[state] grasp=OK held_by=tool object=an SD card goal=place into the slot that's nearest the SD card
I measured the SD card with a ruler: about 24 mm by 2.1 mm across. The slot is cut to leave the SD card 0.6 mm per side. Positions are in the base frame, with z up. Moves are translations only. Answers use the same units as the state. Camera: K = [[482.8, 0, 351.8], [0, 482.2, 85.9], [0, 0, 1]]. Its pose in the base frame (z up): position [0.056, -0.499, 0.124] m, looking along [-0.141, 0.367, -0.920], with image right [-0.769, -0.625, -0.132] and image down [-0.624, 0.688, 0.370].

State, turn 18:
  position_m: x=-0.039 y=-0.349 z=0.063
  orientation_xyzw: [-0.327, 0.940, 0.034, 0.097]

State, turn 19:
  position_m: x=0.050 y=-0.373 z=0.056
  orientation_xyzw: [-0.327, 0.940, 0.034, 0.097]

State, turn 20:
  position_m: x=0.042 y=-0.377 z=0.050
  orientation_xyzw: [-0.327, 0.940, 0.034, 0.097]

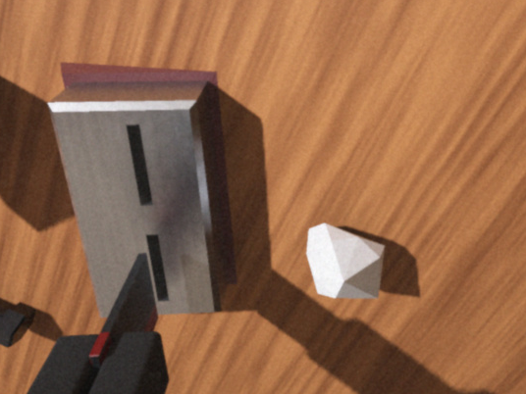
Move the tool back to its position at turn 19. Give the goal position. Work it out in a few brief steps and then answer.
Now at x=0.042 y=-0.377 z=0.050
Move by x=0.008 y=0.004 z=0.006
x: 0.042 + 0.008 = 0.050
y: -0.377 + 0.004 = -0.373
z: 0.050 + 0.006 = 0.056
Answer: x=0.050 y=-0.373 z=0.056
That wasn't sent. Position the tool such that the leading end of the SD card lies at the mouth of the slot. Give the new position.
x=0.043 y=-0.376 z=0.043
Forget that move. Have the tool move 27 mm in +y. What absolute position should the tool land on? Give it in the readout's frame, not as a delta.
x=0.042 y=-0.350 z=0.050
